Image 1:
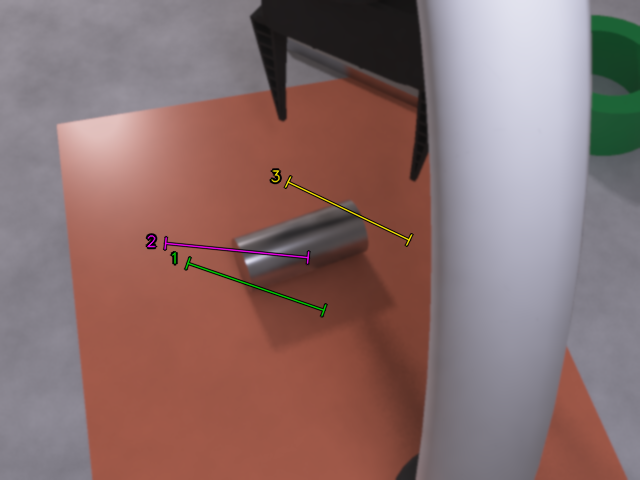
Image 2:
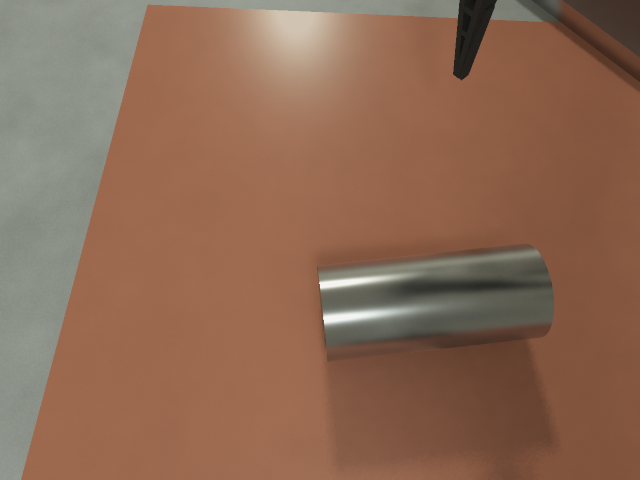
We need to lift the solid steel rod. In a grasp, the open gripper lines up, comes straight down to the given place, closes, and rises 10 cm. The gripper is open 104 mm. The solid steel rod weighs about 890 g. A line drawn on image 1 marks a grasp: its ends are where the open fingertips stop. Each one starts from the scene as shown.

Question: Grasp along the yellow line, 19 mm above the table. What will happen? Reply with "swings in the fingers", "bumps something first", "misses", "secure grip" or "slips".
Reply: slips

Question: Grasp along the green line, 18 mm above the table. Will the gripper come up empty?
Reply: Yes
